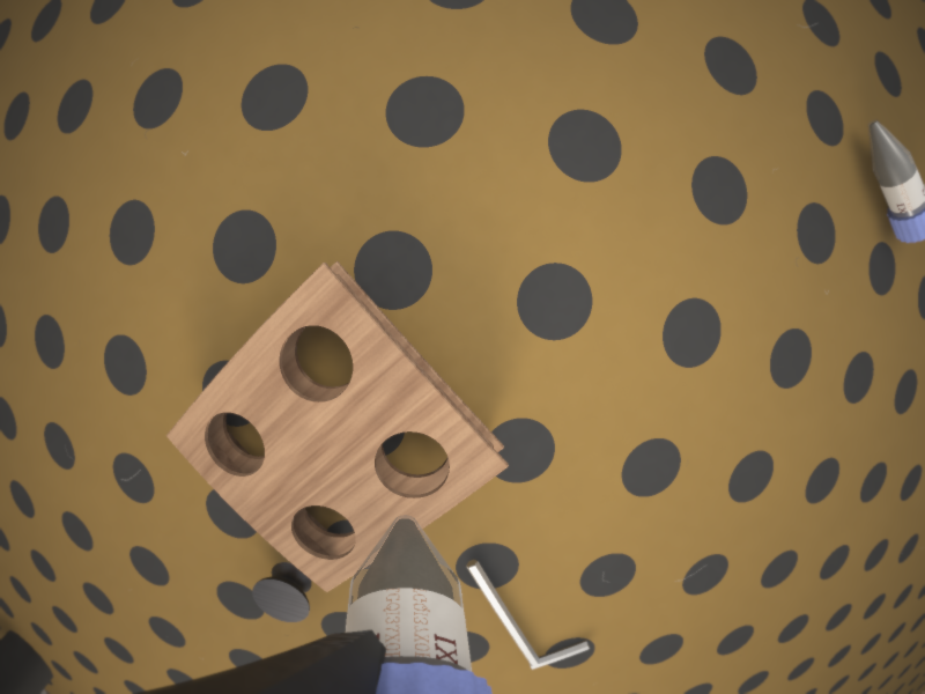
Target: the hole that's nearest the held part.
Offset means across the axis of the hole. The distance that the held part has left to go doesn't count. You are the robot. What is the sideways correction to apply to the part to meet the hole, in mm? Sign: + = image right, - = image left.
-1.2 mm
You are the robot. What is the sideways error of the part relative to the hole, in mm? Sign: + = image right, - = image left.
+1.2 mm
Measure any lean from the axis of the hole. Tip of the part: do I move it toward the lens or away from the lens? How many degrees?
Away from the lens, 10°
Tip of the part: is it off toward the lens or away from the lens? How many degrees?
Toward the lens, 10°
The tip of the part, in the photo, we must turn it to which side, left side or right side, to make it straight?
right
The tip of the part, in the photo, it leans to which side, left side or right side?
left
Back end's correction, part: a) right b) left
b
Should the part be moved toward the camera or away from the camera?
away from the camera
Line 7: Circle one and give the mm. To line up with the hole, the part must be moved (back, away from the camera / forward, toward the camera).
Back, away from the camera, 1.6 mm
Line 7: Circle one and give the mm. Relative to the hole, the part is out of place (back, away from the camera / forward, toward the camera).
Forward, toward the camera, 1.6 mm
